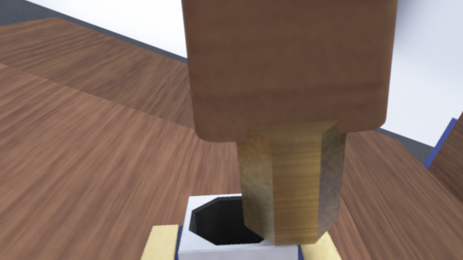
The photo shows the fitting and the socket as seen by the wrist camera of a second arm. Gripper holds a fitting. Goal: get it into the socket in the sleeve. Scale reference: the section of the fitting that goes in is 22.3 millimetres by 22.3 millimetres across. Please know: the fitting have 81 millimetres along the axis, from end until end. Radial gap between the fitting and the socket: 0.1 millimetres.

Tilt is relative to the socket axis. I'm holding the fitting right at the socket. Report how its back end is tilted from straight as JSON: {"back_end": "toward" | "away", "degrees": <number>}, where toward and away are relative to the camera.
{"back_end": "toward", "degrees": 15.9}
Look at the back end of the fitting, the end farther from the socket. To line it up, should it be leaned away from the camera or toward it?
Away
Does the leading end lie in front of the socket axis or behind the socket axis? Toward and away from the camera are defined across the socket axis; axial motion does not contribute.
In front
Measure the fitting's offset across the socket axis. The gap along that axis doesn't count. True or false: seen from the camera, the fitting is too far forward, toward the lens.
True
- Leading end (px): (288, 211)
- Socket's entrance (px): (236, 217)
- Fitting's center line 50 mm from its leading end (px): (286, 10)
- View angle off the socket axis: 59.5 deg
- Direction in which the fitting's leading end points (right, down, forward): [0.09, 0.84, 0.54]
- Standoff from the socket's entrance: 3.1 mm
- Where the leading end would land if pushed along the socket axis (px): (288, 222)
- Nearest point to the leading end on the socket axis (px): (235, 206)
